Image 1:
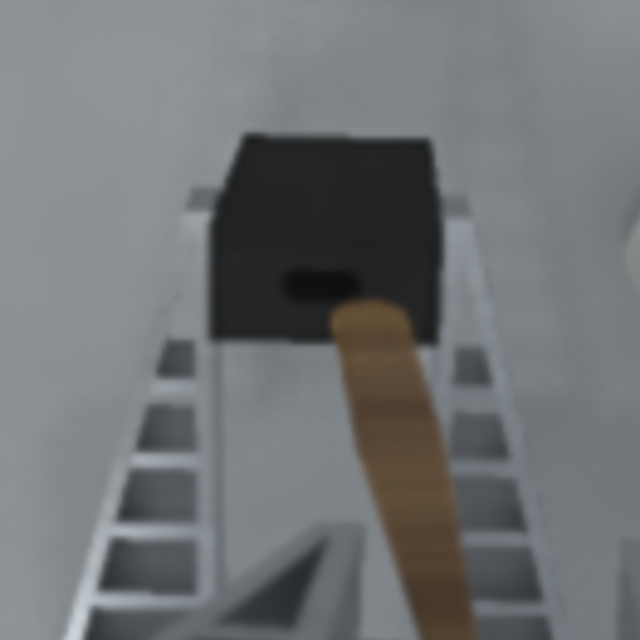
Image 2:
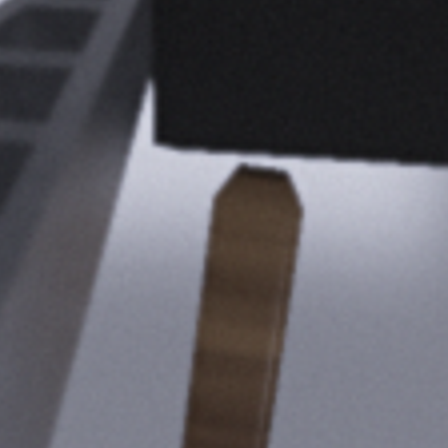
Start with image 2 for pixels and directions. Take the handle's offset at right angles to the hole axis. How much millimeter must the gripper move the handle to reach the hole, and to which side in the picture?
6 mm to the right

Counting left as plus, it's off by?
6 mm

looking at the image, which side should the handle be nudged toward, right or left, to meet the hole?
right

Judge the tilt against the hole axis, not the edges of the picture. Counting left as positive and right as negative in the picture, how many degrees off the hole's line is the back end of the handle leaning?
5°

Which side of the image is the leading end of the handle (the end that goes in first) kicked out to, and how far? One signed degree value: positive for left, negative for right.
-5°
